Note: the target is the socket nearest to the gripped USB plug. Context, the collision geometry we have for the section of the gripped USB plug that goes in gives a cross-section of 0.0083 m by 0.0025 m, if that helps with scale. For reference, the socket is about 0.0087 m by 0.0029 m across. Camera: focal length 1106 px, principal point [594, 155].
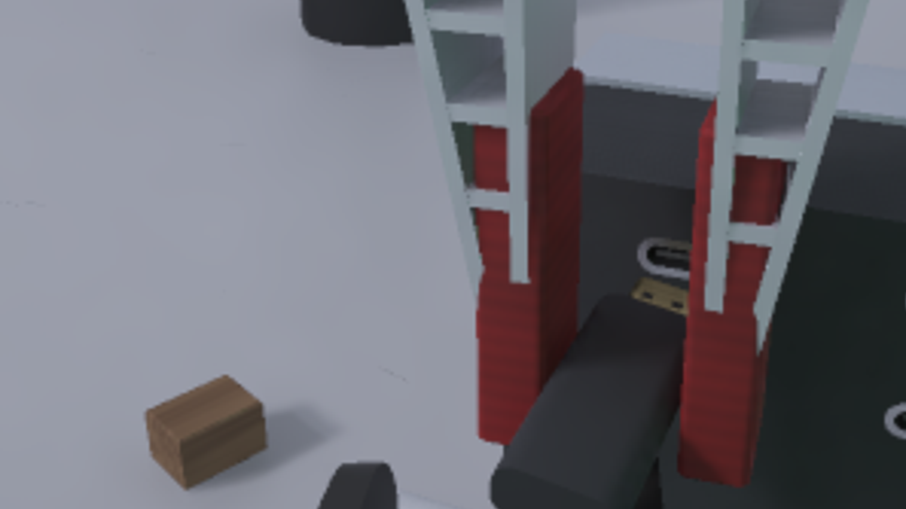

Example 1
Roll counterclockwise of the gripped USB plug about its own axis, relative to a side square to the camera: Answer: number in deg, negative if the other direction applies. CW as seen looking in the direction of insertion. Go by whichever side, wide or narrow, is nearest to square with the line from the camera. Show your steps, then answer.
Across its tip, its midline runs from [637, 281] to [702, 303]
Square to the camera, that would run from [639, 275] to [699, 309]
So it's rolled about 14° counterclockwise
Answer: 14

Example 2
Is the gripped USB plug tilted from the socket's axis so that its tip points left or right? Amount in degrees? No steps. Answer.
Right, 3°

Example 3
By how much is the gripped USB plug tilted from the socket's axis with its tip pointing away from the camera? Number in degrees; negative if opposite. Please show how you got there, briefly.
Tip at [669, 292]
30 mm back along its center line: [575, 467]
If it were straight, that would be at [602, 448]
The difference has a component of 30.6 px farther from the camera
At about 8.02 px/mm, that's 30.6 / 8.02 = 3.8 mm
Its rear end leans asin(3.8 / 30) = 7° that way, so its tip points closer to the camera
Answer: -7

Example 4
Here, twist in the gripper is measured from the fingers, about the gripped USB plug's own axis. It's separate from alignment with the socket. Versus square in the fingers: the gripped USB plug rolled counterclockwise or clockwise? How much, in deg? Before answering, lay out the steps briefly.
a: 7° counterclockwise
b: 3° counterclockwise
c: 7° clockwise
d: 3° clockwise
Across its tip, its midline runs from [637, 281] to [702, 303]
Square in the fingers, that would run from [636, 285] to [702, 299]
So it's rolled about 7° clockwise
Answer: c

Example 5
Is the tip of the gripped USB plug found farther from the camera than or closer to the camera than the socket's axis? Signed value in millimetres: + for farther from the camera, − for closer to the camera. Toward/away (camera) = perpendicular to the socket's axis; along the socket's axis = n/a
1.2

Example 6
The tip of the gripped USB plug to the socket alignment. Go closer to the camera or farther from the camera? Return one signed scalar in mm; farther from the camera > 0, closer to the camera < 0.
-1.2
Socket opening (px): [680, 259]
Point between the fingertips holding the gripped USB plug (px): [623, 426]
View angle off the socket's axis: 31°
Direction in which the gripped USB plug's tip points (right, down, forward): [0.36, -0.47, 0.81]
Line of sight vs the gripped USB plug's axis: 40°
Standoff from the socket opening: 5.9 mm
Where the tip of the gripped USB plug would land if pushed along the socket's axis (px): [679, 268]
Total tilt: 8°
